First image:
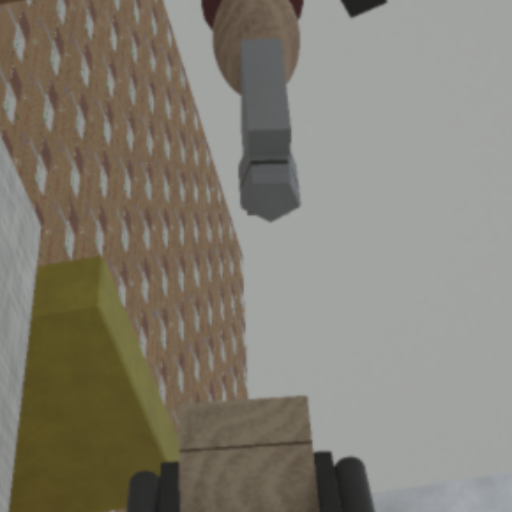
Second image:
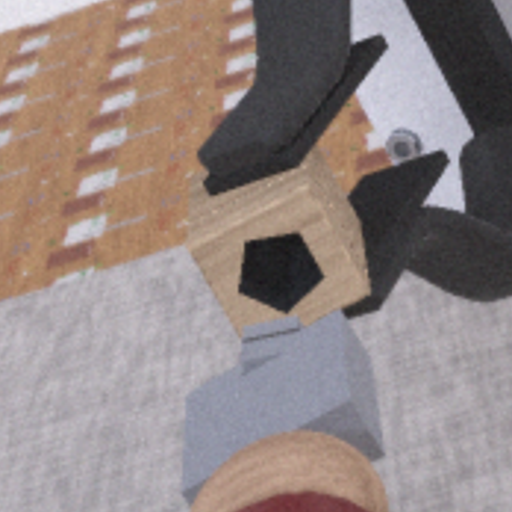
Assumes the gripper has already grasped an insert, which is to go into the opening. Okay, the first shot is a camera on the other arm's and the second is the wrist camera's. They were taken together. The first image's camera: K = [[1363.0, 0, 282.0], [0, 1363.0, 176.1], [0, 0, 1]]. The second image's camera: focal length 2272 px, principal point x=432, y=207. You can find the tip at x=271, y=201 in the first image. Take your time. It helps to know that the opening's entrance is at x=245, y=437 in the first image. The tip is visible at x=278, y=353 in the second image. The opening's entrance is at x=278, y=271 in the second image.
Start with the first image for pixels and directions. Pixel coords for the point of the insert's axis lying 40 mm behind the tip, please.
x=254, y=20
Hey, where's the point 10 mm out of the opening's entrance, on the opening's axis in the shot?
x=241, y=368
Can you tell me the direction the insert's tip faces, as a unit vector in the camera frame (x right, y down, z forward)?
[0.07, 0.68, -0.73]
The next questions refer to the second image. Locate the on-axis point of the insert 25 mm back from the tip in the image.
x=283, y=474
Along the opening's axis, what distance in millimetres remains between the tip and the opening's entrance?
36 mm
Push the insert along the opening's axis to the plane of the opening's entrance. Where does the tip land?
x=272, y=220
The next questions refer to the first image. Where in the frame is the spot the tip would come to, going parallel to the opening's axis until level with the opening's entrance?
x=291, y=422
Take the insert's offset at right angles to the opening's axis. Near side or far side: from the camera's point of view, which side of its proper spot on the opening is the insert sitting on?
Near side
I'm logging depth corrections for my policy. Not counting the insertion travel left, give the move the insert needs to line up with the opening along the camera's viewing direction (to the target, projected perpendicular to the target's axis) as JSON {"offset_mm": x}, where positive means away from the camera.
{"offset_mm": 2}
